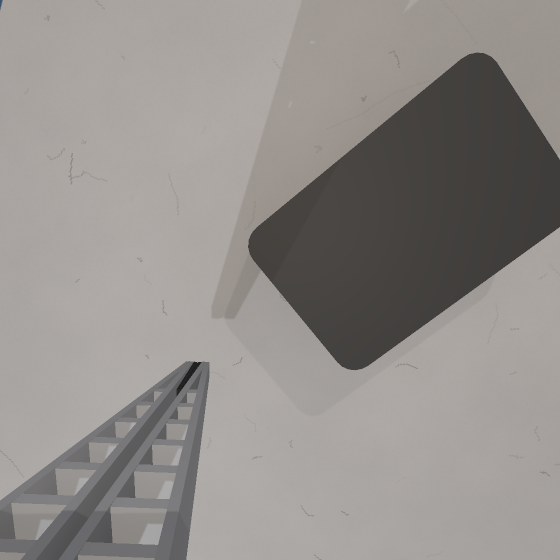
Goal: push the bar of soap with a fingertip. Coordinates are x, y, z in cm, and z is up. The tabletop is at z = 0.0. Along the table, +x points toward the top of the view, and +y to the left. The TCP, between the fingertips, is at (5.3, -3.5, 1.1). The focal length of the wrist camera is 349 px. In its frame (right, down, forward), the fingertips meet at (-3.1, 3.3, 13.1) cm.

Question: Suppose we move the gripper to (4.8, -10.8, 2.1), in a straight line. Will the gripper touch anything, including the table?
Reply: No.
